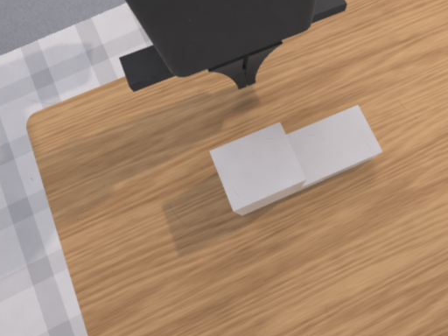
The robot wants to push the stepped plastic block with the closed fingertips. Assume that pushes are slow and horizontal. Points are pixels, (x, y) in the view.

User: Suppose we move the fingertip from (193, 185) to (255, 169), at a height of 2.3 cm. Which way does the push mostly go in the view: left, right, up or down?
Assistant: right

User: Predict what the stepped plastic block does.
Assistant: It slides along with almost no turn.
